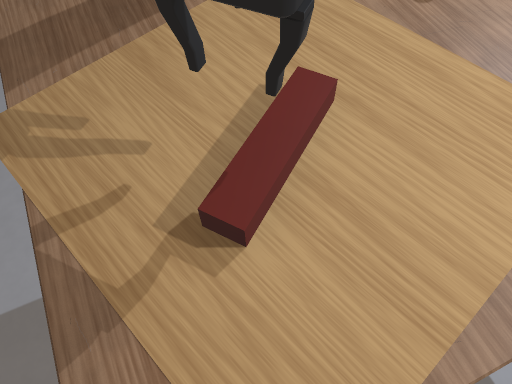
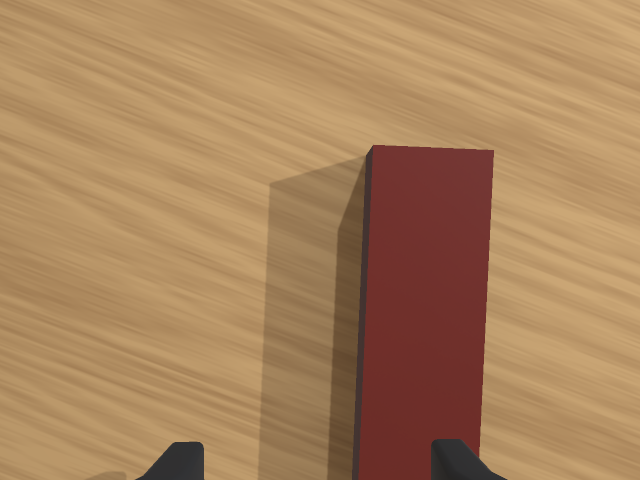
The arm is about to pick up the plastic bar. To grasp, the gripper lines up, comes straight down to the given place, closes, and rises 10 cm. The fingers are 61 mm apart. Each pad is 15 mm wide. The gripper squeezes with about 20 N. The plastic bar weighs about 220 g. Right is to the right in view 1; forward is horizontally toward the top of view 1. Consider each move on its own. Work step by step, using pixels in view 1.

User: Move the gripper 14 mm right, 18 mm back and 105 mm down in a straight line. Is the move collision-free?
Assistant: Path of the gripper's tip: (234, 77) to (255, 169)
Height above the table: 84 mm to -21 mm
After 57 mm, a finger hits the plastic bar at (288, 138).
Answer: No

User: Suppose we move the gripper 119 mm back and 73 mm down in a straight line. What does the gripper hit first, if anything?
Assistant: Path of the gripper's tip: (234, 77) to (236, 248)
Height above the table: 84 mm to 11 mm
After 116 mm, a finger hits the plastic bar at (199, 206).
Answer: The plastic bar

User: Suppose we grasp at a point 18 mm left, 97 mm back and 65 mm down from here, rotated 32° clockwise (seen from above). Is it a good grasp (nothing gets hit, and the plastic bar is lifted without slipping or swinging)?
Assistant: Open fingertips: (197, 193) and (233, 247)
Their height above the table: 20 mm
Way in: clear.
The fingers overlap it by 10 mm from their tips.
They meet a corner or a slope.
That's too steep for friction to hold.
Answer: No

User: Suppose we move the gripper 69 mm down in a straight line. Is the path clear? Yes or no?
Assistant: Path of the gripper's tip: (234, 77) to (239, 132)
Height above the table: 84 mm to 16 mm
After 55 mm, a finger hits the plastic bar at (280, 130).
Answer: No

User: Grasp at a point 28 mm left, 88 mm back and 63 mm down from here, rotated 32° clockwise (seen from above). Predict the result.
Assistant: Open fingertips: (186, 183) and (221, 236)
Their height above the table: 21 mm
Way in: clear.
The fingers overlap it by 8 mm from their tips.
They meet a corner or a slope.
That's too steep for friction to hold.
Answer: It slips out as the fingers close.

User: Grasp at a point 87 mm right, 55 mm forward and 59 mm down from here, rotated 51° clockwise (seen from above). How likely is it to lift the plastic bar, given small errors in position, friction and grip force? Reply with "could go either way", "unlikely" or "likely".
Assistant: Open fingertips: (317, 64) and (337, 104)
Their height above the table: 25 mm
Way in: clear.
The fingers overlap it by 5 mm from their tips.
They meet a corner or a slope.
That's too steep for friction to hold.
Answer: unlikely

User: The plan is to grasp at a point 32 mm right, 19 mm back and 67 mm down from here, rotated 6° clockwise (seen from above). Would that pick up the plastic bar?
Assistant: Open fingertips: (246, 133) and (302, 159)
Their height above the table: 17 mm
Way in: clear.
The fingers overlap it by 12 mm from their tips.
Width at the pads: 43 mm
Once gripped, the pads press on it head-on.
Weight: about 220 g
Center of mass: (274, 147), 1 mm horizontally from the middle of where it's gripped
The pads can hold that.
Answer: Yes.

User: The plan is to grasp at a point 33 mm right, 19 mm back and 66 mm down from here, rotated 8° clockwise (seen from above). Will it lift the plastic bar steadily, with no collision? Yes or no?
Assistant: Open fingertips: (247, 132) and (303, 159)
Their height above the table: 18 mm
Way in: clear.
The fingers overlap it by 11 mm from their tips.
Width at the pads: 44 mm
Once gripped, the pads press on it about 5° from head-on.
Weight: about 220 g
Center of mass: (274, 147), 1 mm horizontally from the middle of where it's gripped
The pads can hold that.
Answer: Yes
